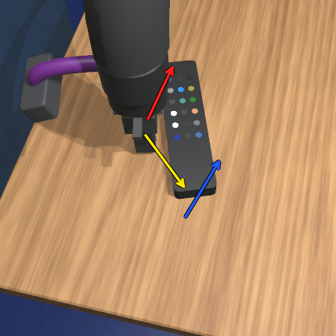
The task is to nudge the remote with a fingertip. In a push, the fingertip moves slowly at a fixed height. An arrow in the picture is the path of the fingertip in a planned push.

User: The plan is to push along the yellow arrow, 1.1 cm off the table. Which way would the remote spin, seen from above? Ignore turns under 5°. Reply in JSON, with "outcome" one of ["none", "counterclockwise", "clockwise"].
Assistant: {"outcome": "counterclockwise"}
